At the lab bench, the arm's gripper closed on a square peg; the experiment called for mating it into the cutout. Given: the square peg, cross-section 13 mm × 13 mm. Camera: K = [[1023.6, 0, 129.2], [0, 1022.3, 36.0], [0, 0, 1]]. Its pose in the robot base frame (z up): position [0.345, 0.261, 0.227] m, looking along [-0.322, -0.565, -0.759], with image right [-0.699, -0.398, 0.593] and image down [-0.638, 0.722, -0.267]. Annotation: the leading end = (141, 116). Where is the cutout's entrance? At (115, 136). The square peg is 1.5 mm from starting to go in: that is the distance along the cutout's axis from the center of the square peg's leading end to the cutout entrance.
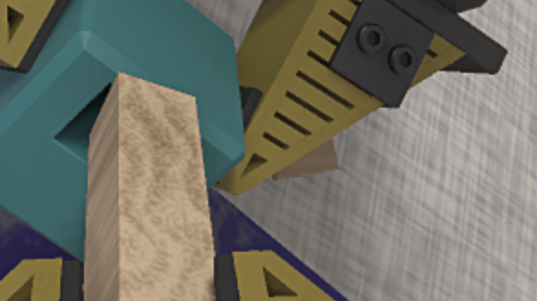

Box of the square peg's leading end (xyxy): [89, 71, 194, 159]
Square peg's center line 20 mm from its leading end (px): (144, 193)
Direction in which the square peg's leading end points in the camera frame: [-0.01, -0.49, 0.87]
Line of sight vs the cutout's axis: 35 degrees
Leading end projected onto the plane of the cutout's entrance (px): (141, 111)
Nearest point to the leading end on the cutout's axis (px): (114, 142)
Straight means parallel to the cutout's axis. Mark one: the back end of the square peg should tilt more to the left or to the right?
left
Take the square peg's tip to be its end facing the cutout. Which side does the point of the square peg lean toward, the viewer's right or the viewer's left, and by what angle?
The viewer's left, 3°
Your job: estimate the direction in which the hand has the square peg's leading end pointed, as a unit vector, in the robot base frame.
[0.04, -0.84, -0.54]
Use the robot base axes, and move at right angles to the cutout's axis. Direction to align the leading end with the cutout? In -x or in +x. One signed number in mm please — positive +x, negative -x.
-0.6
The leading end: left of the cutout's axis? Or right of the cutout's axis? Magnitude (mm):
4.0 mm right
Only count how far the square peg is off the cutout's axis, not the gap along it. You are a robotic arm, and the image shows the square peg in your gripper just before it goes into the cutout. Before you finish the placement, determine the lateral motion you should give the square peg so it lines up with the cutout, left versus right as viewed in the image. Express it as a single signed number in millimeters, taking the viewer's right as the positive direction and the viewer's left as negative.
-4.0 mm
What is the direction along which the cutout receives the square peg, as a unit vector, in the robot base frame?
[0.00, -0.86, -0.51]
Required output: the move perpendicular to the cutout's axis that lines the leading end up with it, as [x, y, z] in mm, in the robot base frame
[-0.6, 3.4, -5.7]
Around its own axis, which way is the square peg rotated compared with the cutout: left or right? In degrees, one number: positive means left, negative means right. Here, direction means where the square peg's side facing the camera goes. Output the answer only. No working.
19
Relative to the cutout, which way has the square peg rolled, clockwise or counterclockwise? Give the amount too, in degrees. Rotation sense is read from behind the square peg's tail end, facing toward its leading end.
19 degrees counterclockwise
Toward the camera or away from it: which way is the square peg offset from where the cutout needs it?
Toward
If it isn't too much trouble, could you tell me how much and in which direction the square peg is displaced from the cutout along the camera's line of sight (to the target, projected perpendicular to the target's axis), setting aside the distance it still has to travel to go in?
5.3 mm toward the camera
